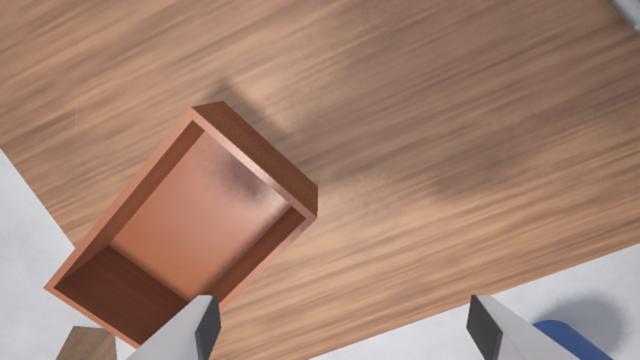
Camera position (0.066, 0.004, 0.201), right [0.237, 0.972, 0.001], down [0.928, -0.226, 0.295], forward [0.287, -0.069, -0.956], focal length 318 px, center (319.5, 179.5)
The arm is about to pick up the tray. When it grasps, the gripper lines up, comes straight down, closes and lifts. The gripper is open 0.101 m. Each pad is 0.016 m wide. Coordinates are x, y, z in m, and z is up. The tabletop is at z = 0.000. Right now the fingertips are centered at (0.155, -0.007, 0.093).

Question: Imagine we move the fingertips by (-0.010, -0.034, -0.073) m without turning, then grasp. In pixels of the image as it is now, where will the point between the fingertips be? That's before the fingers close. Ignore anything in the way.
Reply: (279, 228)

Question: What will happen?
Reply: It's held firmly, and lifts cleanly.

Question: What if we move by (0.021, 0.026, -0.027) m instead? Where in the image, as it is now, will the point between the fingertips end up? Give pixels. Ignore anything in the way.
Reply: (399, 297)

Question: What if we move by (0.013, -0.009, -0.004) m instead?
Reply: (329, 333)

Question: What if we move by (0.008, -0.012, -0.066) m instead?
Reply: (320, 251)
